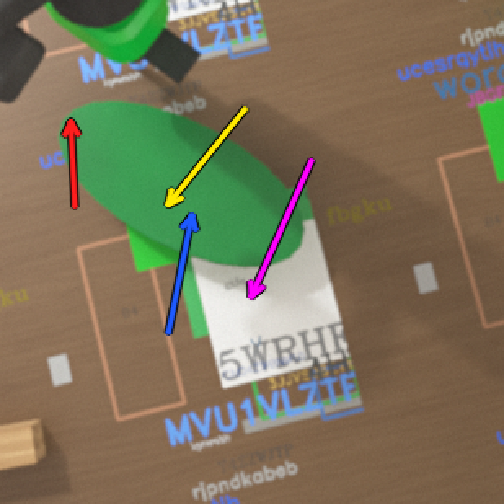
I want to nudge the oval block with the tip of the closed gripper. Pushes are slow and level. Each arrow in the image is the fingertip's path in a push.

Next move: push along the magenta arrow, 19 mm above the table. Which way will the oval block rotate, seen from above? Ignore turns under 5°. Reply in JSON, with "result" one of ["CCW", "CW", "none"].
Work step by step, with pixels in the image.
The push goes from [311, 160] to [251, 296].
In the image, it goes mostly down.
The center of mass is at [182, 185].
The push's line passes right of the center of mass.
Pushing down, right of the center of mass, turns it clockwise.
Answer: {"result": "CW"}
